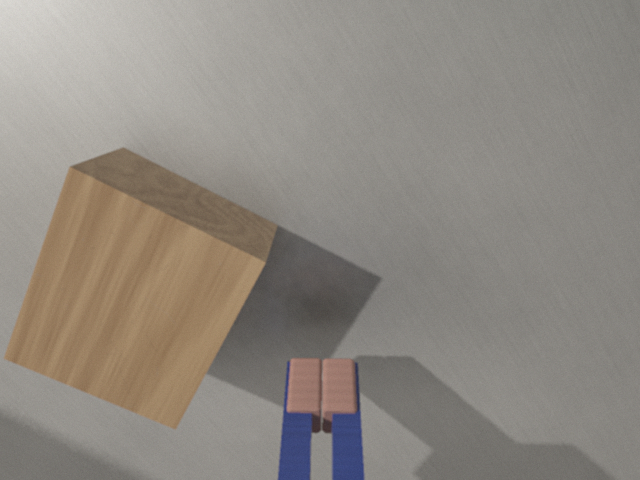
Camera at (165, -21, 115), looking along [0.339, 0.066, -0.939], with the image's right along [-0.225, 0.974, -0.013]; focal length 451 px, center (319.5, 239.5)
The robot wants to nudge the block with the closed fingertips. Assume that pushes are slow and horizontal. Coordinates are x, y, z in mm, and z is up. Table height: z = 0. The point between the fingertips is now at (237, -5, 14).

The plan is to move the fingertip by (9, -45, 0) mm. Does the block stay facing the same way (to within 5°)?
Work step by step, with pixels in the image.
The push goes from (322, 370) to (149, 364).
In the image, it goes mostly left.
The center of mass is at (149, 287).
The push's line passes below the center of mass.
Pushing left, below the center of mass, turns it clockwise.
Answer: No

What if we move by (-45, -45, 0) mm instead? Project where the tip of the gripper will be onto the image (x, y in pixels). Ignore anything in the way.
(174, 171)
